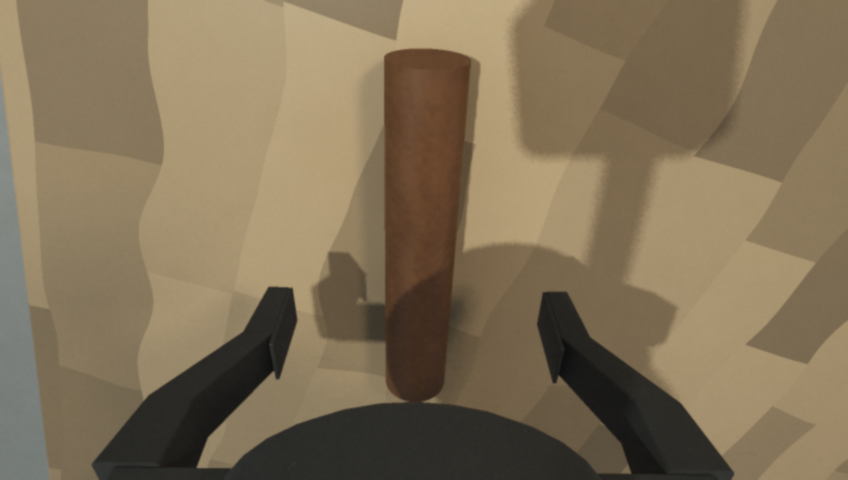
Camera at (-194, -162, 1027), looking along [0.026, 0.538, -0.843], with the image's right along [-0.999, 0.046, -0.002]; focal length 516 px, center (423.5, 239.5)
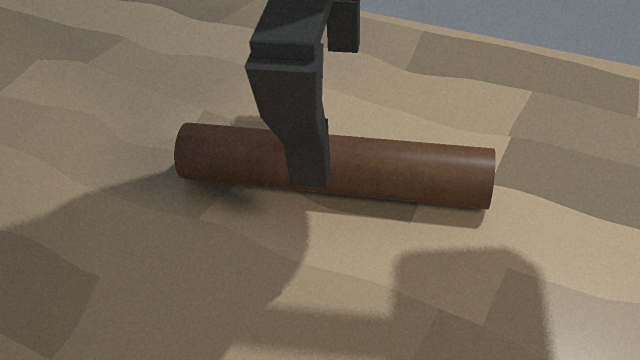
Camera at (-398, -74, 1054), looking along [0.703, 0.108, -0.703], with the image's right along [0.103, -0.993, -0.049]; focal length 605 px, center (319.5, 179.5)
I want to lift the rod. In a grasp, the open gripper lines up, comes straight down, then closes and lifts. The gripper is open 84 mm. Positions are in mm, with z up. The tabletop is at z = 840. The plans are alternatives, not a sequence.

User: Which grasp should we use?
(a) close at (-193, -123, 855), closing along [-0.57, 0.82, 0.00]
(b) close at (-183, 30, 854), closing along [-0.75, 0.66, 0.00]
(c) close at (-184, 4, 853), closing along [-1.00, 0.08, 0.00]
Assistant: (c)

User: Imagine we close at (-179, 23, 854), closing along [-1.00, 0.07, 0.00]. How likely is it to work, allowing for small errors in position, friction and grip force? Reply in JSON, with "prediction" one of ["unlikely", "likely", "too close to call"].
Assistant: {"prediction": "likely"}
